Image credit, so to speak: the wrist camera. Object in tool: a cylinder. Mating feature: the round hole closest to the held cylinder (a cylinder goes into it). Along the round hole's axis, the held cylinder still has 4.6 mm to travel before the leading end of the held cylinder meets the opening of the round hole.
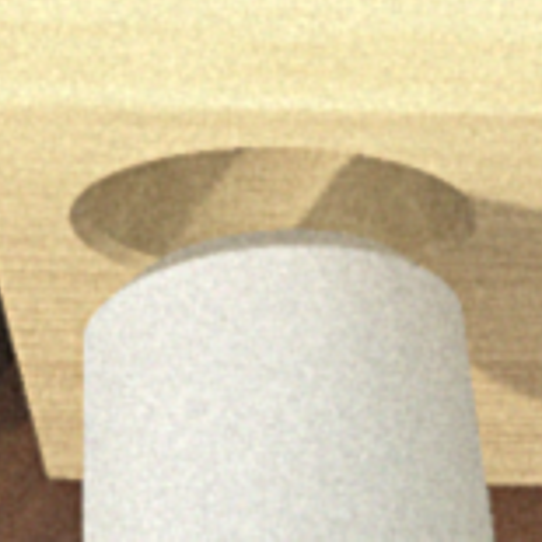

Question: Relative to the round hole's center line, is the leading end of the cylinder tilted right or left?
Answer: Left
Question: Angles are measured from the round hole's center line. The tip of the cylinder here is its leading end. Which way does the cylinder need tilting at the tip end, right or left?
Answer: Right
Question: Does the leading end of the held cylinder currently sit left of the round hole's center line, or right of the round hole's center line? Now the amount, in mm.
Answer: 0.0 mm
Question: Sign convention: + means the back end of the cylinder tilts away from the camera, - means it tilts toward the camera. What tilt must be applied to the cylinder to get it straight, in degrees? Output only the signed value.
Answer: +8
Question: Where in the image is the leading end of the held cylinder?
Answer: (272, 301)
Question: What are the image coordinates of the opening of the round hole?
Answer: (273, 224)
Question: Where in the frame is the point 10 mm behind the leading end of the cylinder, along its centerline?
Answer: (283, 474)
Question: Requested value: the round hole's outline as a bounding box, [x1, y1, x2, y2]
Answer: [83, 152, 463, 285]
